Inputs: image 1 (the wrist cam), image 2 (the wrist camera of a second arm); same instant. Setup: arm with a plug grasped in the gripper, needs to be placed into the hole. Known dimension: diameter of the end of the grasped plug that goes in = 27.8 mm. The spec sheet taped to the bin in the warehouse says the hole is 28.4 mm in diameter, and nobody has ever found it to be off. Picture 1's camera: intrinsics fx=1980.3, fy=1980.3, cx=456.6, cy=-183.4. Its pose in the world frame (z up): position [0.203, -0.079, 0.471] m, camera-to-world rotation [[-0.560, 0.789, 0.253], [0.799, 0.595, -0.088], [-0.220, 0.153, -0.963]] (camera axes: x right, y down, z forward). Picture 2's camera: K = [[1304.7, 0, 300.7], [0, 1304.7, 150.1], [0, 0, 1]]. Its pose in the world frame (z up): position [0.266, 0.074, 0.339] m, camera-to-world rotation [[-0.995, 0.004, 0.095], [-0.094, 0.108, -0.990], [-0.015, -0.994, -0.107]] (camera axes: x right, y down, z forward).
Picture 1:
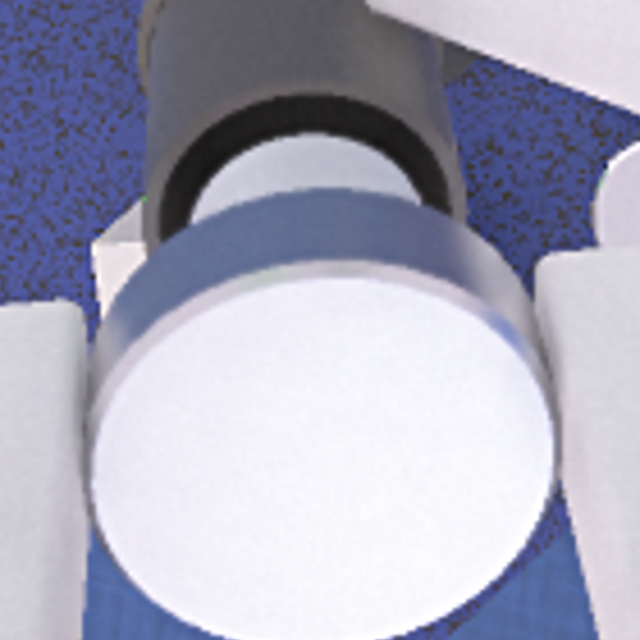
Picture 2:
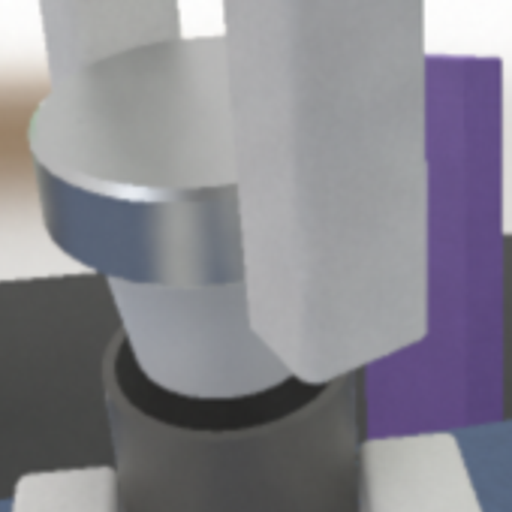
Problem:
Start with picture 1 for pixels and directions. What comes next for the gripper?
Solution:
It's lined up and straight, so guide it straight in.
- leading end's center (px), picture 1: (307, 236)
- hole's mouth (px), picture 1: (306, 221)
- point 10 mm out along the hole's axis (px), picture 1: (311, 282)
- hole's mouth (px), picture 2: (227, 354)
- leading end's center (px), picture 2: (225, 338)
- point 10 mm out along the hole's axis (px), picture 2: (221, 289)
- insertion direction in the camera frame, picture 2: [0.05, 0.87, 0.49]
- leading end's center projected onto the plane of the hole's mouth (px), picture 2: (227, 355)
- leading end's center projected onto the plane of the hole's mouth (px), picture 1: (306, 221)
